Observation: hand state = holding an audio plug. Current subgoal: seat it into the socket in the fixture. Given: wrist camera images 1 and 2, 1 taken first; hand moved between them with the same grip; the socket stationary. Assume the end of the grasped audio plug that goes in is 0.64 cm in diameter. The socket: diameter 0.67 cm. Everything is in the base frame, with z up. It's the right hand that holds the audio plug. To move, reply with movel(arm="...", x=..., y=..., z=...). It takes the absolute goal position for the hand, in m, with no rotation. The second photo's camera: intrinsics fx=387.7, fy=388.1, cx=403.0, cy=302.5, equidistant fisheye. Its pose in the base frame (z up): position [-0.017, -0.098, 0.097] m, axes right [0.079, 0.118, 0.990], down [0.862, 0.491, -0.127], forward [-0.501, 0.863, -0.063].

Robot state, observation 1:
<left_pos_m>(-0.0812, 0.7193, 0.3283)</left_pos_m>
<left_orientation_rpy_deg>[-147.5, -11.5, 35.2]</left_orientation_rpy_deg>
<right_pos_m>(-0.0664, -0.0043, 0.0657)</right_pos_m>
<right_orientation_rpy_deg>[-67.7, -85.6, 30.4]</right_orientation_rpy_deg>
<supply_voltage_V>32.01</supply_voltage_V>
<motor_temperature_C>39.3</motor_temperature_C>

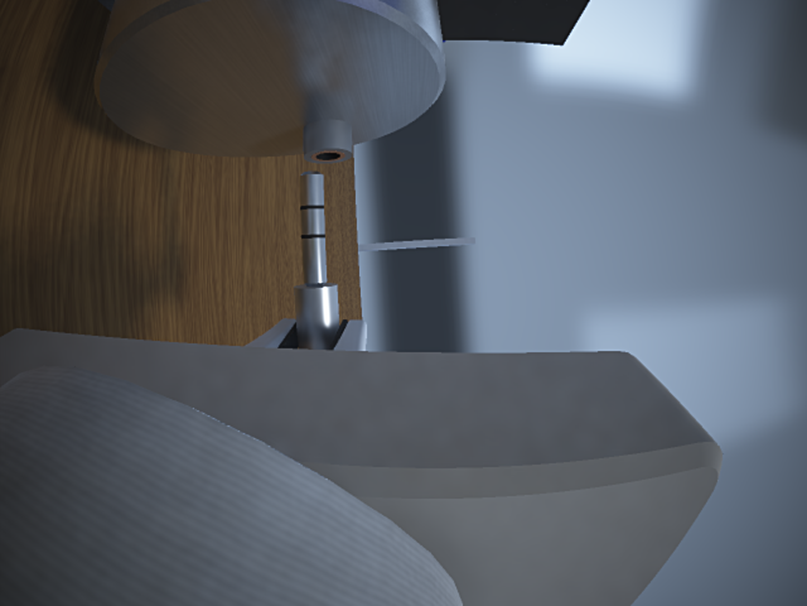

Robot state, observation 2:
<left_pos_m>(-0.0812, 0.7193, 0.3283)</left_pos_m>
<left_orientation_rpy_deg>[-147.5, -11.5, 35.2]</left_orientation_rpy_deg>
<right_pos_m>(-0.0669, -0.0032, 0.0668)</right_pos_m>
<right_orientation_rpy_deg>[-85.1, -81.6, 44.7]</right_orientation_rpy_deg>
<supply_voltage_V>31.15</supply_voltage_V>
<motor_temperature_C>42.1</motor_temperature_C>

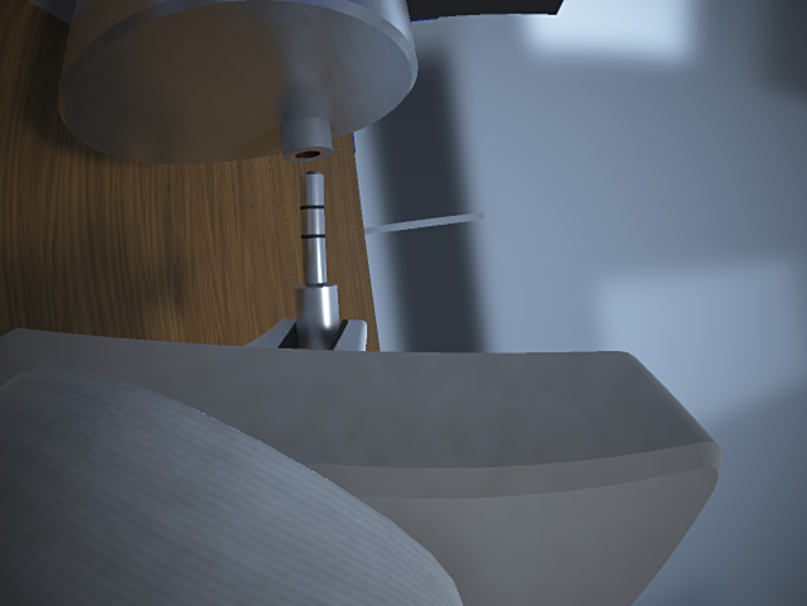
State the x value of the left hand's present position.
-0.0812
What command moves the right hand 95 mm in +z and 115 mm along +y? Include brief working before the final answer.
Now at (-0.0669, -0.0032, 0.0668)
Move by (0.0000, 0.1150, 0.0950)
x: -0.0669 + 0.0000 = -0.0669
y: -0.0032 + 0.1150 = 0.1118
z: 0.0668 + 0.0950 = 0.1618
Final answer: movel(arm="right", x=-0.0669, y=0.1118, z=0.1618)
